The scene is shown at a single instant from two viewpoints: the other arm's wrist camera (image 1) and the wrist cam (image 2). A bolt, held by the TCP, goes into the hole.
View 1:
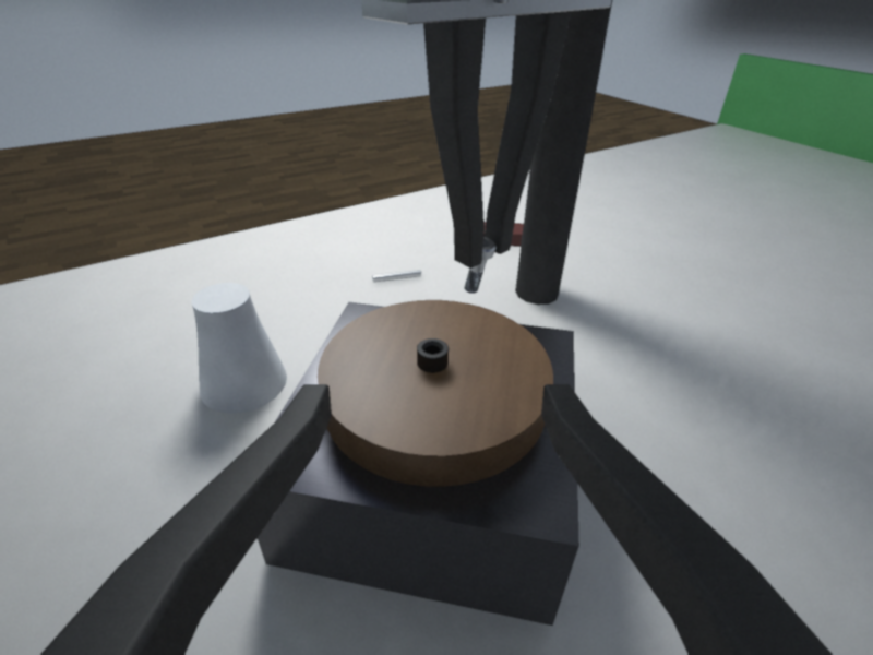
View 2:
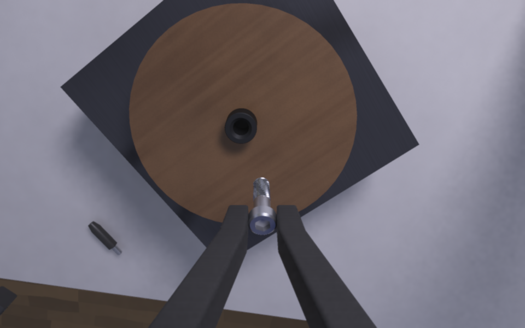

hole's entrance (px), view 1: [432, 347]
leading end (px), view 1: [470, 289]
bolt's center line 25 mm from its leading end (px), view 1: [481, 251]
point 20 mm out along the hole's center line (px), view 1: [433, 319]
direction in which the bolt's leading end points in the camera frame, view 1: [-0.17, 0.71, 0.69]
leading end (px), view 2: [261, 183]
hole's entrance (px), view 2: [240, 128]
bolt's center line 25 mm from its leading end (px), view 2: [262, 217]
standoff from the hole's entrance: 42.5 mm
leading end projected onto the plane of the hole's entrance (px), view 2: [261, 154]
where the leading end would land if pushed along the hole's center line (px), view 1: [466, 351]

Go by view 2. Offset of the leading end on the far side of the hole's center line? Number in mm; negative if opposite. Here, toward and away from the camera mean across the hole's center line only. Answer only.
14.5

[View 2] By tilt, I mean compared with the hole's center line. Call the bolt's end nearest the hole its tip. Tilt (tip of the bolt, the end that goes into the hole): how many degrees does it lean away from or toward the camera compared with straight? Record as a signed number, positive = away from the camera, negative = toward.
-12°

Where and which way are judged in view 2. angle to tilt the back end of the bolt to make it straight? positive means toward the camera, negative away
+12°
